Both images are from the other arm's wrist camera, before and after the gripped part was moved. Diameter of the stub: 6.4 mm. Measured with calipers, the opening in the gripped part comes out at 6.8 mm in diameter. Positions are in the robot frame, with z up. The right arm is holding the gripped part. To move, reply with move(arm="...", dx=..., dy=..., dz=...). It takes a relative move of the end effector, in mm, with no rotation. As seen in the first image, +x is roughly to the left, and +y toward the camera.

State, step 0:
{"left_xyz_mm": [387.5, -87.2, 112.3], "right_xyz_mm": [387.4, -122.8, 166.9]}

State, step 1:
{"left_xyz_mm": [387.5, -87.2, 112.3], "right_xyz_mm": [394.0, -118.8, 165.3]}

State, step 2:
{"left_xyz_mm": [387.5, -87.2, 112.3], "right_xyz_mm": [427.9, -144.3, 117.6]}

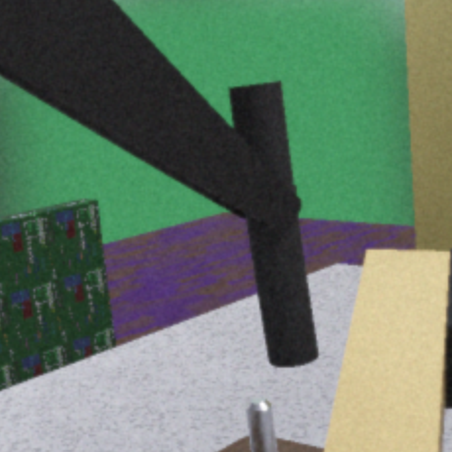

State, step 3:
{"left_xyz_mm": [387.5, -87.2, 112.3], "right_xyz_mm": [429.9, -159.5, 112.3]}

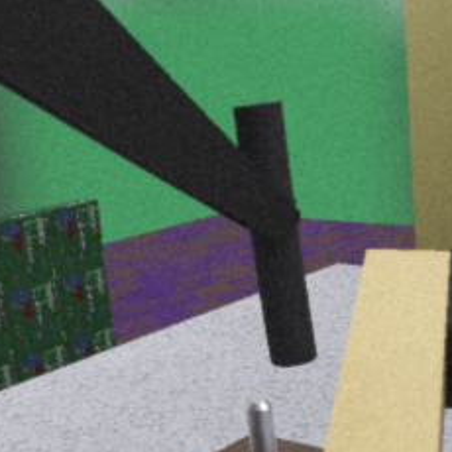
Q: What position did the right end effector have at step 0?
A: [387.4, -122.8, 166.9]
